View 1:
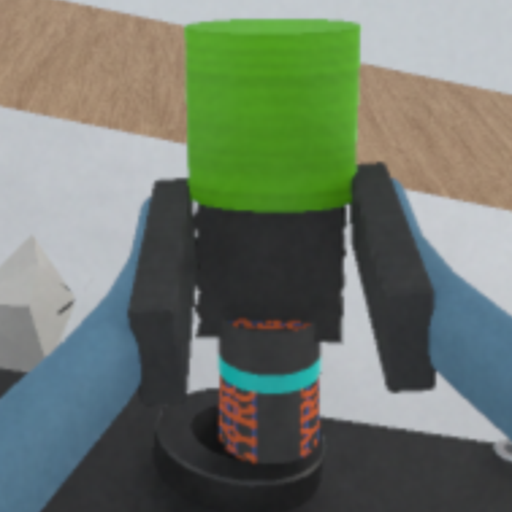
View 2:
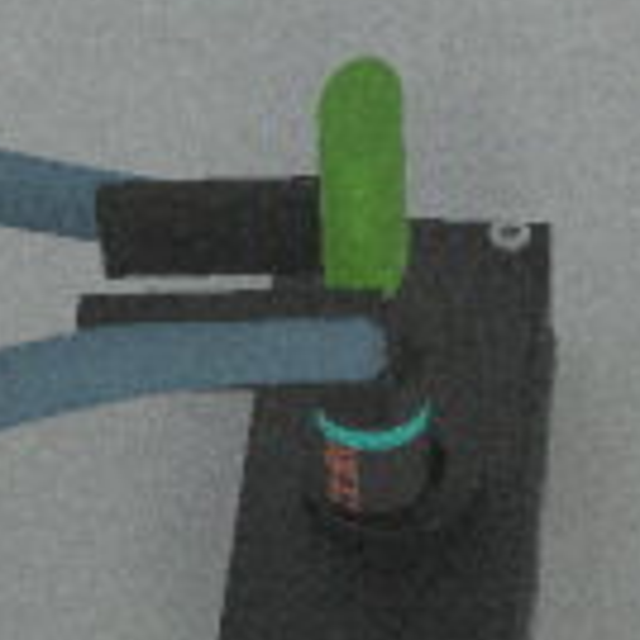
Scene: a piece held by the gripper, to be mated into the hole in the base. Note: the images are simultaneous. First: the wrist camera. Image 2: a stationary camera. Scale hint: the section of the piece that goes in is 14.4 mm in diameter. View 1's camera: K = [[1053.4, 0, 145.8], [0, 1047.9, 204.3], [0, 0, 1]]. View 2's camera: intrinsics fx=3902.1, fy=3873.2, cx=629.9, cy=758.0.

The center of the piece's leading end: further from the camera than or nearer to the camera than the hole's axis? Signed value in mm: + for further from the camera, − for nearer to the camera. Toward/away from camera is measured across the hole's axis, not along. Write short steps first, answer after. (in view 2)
View 2: tip at [374, 479], hole at [392, 462]
View 1: tip at [268, 437], hole at [240, 431]
Let g be the gap along the axis, d the offset away from view 2's camera, and s the offset to the right in view 2
s ≈ -2.5 mm
In view 2 it looks -2.1 mm out along the axis: 0.68 g + 0.74 d = -2.1
In view 1 it looks -0.2 mm out along the axis: 0.84 g - 0.08 d + 0.54 s = -0.2
Solving: g = 1.0 mm, d = -3.8 mm
Answer: -3.8
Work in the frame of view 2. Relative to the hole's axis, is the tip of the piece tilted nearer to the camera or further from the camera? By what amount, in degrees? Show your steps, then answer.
If it were straight, the piece would be seen about 42° from end-on
It's seen about 49° from end-on
Its back end leans 49 - 42 = 7° further from the camera, so its tip points nearer to the camera
Answer: 7° nearer
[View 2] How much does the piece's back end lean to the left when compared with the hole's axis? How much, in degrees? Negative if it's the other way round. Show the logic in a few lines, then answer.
Tip at [374, 479]
50 mm back along its center line: [362, 177]
If it were straight, that would be at [354, 208]
The difference has a component of 9.9 px to the right
At about 8.1 px/mm, that's 9.9 / 8.1 = 1.2 mm
Its back end leans asin(1.2 / 50) = 1° that way, so its tip points to the left
Answer: -1
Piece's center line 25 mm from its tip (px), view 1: [269, 281]
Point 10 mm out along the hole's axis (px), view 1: [248, 372]
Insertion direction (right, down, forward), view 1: [-0.08, 0.93, 0.37]
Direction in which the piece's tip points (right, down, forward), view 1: [0.03, 0.94, 0.34]
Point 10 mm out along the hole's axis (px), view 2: [389, 411]
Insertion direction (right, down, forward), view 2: [0.00, 0.62, 0.79]
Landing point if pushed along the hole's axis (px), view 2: [375, 484]
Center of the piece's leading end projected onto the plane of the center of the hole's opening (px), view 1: [267, 442]
